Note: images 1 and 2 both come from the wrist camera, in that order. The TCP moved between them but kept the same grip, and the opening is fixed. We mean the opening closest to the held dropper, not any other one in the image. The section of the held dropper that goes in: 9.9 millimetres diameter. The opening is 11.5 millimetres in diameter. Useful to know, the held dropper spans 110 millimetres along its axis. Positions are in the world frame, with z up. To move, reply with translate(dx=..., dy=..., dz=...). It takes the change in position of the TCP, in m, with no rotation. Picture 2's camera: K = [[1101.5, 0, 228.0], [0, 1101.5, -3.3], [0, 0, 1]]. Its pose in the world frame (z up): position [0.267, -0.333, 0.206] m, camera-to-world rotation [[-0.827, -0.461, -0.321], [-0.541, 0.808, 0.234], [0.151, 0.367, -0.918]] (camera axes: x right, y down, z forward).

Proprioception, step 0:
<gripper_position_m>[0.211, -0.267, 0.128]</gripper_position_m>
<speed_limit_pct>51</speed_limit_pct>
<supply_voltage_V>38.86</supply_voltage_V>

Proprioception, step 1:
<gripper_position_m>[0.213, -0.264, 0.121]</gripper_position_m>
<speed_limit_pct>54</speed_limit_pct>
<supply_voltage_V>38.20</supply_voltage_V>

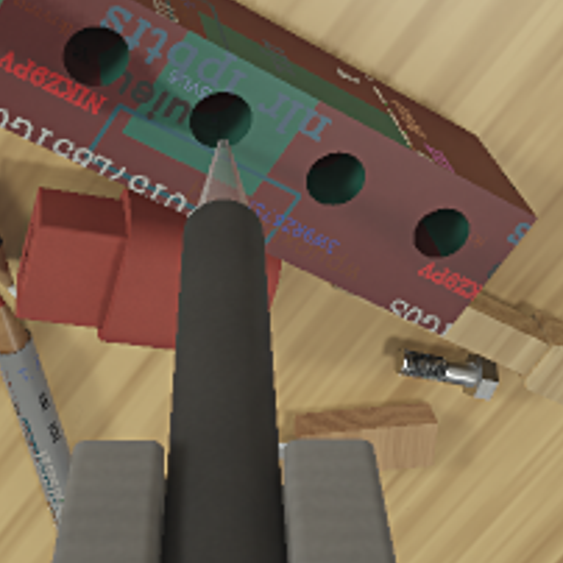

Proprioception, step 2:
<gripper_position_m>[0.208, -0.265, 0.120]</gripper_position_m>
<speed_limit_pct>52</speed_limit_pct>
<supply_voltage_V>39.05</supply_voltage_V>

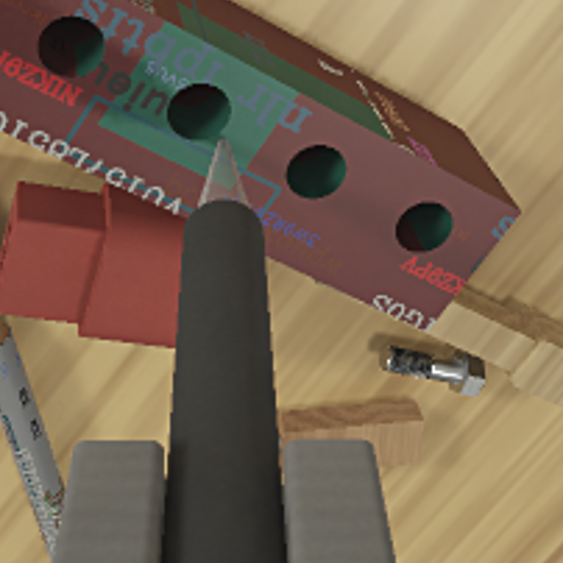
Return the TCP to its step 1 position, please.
translate(dx=0.005, dy=0.001, dz=0.001)

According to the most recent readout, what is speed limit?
52%

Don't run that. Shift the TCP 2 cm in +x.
translate(dx=0.020, dy=0.000, dz=0.000)
